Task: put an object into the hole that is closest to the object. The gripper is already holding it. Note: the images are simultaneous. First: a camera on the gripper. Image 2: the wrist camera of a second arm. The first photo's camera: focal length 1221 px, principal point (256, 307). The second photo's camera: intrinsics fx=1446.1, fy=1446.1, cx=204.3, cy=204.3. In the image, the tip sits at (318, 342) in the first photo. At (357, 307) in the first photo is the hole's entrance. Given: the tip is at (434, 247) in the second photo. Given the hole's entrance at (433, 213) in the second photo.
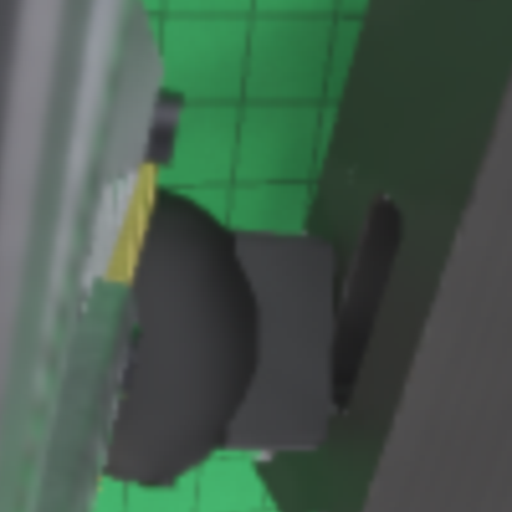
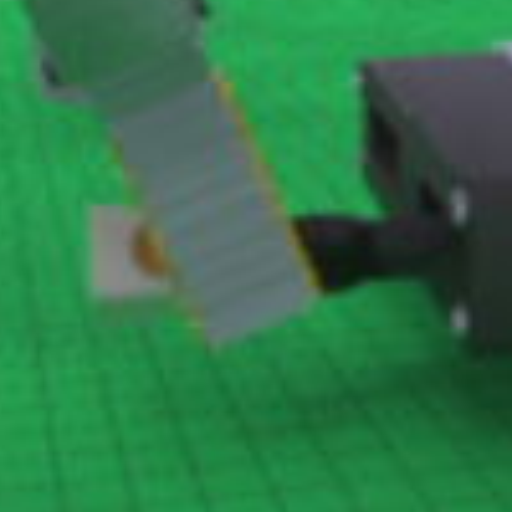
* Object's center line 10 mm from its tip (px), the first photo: (235, 339)
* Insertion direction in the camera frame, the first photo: [0.91, 0.04, 0.41]
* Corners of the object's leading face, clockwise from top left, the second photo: (442, 212), (447, 249), (427, 278), (423, 245)
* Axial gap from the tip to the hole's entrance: 1.0 mm
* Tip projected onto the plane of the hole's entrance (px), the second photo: (440, 246)
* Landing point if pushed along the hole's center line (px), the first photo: (327, 342)
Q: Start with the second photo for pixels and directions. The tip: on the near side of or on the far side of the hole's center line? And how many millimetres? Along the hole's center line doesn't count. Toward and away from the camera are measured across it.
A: 5.4 mm to the near side
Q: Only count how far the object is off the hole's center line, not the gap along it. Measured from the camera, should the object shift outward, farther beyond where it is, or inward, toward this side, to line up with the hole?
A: Outward
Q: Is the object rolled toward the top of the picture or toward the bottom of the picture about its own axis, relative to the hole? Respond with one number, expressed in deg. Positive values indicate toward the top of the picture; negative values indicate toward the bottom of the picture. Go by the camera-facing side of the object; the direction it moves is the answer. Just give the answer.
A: 30.5
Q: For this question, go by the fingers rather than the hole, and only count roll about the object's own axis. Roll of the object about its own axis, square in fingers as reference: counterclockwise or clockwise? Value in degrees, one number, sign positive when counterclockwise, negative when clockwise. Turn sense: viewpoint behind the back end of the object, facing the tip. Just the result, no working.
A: 25.3
